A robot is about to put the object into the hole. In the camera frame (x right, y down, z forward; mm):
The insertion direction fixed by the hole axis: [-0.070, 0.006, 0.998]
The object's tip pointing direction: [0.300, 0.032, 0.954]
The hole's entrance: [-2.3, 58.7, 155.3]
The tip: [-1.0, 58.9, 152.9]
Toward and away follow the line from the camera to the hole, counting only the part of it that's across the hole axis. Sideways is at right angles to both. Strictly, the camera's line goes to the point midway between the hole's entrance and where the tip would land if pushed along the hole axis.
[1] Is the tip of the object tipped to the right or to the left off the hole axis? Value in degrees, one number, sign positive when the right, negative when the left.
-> 21
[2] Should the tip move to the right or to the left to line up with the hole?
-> left
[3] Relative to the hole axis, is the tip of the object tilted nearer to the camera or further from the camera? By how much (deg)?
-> 5° further
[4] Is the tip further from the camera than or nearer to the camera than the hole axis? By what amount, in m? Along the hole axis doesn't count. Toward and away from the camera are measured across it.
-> 0.0005 m further
